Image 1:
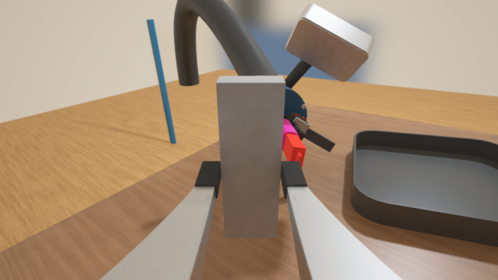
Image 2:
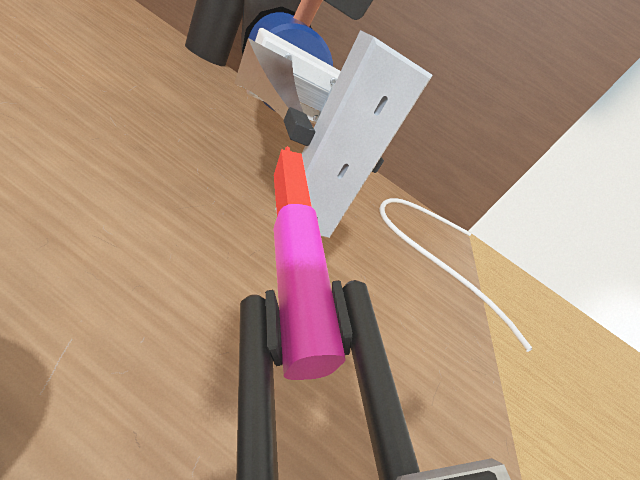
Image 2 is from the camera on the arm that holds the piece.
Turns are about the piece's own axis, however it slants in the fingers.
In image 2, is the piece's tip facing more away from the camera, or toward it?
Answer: Away

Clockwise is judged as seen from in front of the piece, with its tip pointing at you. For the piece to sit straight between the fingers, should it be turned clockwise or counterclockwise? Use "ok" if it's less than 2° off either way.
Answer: Clockwise
